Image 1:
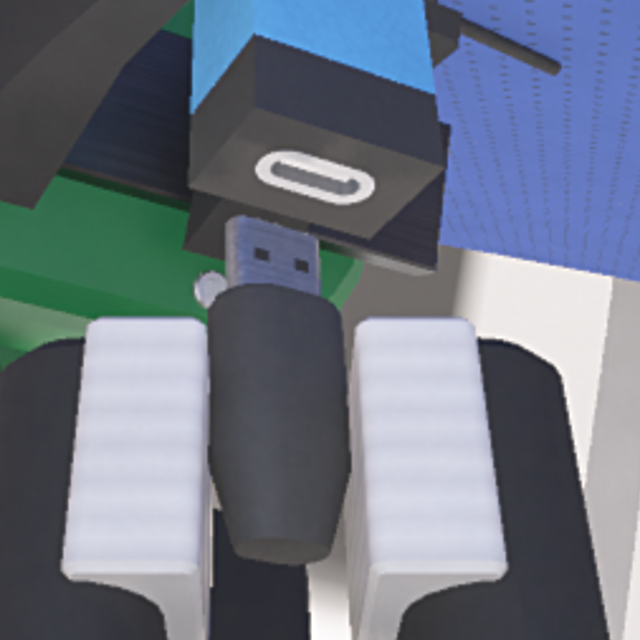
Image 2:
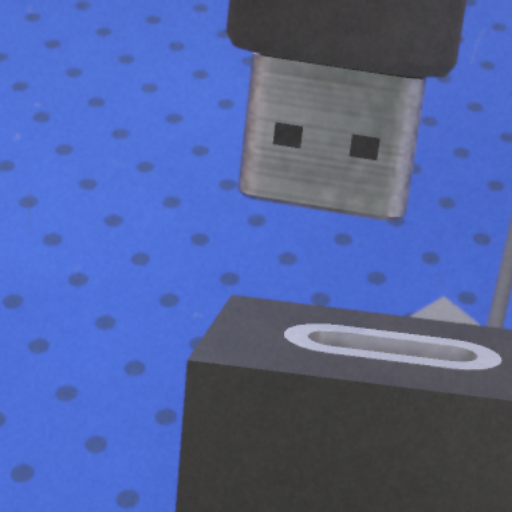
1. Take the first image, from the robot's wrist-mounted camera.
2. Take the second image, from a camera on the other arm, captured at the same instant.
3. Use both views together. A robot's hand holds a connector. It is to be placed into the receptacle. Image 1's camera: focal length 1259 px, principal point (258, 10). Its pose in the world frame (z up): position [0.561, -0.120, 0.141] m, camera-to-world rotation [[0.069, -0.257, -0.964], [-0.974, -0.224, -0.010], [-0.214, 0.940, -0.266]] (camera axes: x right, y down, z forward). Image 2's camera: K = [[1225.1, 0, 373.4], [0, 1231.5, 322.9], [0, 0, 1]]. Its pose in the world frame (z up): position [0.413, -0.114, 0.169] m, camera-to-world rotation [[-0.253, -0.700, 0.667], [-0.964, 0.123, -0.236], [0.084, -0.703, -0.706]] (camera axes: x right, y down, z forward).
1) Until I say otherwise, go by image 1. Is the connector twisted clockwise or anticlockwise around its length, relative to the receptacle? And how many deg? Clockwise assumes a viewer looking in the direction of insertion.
Clockwise, 3°
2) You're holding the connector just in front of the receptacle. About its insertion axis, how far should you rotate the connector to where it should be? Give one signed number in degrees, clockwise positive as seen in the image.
-3°
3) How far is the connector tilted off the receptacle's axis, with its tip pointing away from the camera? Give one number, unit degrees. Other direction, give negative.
-2
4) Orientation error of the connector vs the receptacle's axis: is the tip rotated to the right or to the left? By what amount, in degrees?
Left, 1°
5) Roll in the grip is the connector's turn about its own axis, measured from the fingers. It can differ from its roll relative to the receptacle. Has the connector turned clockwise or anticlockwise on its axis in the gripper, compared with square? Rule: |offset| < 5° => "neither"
Clockwise
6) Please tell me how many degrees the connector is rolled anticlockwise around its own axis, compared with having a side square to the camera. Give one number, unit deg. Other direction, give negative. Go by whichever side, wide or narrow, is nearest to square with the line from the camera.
-32
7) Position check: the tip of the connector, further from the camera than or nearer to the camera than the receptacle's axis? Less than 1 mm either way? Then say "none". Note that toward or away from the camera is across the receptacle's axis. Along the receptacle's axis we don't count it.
Nearer
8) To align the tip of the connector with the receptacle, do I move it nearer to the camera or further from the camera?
Further
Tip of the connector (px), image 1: (272, 230)
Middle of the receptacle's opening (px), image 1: (315, 177)
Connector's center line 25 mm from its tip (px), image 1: (282, 549)
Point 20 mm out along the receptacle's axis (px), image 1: (326, 396)
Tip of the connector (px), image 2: (321, 206)
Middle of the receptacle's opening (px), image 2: (392, 346)
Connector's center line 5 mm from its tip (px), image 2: (334, 102)
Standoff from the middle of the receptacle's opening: 6.6 mm
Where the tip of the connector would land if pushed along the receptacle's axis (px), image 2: (307, 336)
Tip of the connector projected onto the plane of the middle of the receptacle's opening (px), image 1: (271, 164)
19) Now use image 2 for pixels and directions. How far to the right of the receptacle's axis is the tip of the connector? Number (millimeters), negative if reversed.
-4.3
